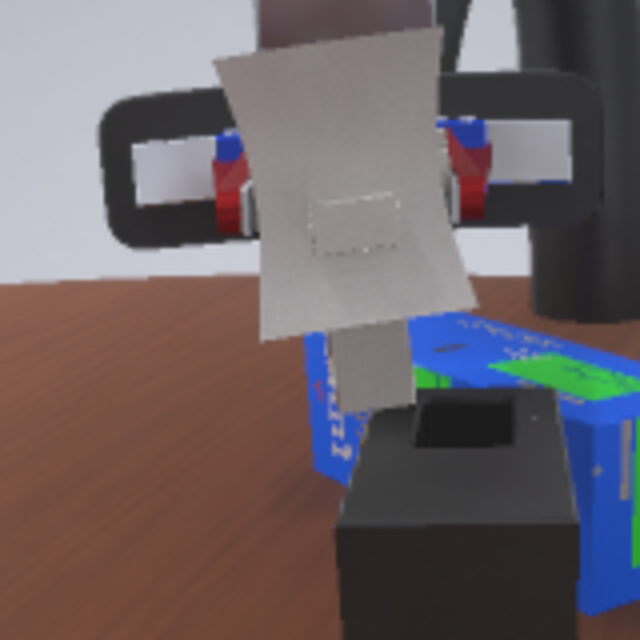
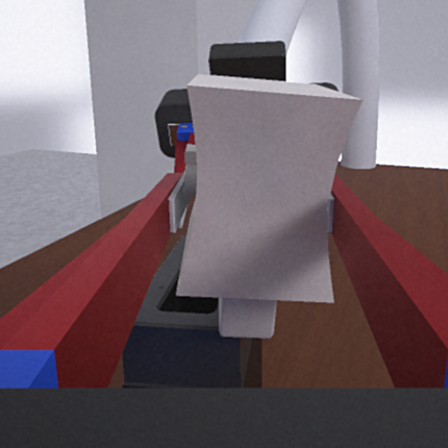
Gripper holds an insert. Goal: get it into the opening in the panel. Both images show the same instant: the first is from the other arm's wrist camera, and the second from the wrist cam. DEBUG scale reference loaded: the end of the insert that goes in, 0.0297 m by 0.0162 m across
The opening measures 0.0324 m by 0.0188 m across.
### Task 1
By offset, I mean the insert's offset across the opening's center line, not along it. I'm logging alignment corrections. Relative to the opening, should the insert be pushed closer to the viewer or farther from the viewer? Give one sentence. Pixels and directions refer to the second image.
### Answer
It should be pushed farther from the viewer.
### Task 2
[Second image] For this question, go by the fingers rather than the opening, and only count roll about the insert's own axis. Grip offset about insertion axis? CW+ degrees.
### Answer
-4°
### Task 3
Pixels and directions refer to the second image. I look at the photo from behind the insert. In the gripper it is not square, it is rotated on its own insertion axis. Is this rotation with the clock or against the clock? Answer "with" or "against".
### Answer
against
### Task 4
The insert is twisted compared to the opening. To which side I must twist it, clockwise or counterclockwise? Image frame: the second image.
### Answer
Clockwise
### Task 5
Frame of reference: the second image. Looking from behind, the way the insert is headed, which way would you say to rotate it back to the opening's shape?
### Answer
Clockwise.
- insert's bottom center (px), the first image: (373,391)
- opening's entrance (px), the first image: (465,419)
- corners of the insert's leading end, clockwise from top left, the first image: (333,381), (402,370), (416,403), (340,415)
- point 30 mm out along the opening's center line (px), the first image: (461,270)
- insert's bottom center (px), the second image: (243,312)
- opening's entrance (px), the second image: (195,288)
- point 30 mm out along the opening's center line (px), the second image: (193,210)
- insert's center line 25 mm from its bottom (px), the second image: (250,240)
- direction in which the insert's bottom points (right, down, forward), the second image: [-0.09, 0.97, 0.25]
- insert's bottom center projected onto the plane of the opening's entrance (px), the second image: (243,316)
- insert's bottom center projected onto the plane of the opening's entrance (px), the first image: (373,398)
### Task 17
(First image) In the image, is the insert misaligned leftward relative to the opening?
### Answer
Yes
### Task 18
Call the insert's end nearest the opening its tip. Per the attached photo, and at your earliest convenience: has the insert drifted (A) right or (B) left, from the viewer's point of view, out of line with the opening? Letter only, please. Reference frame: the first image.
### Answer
B
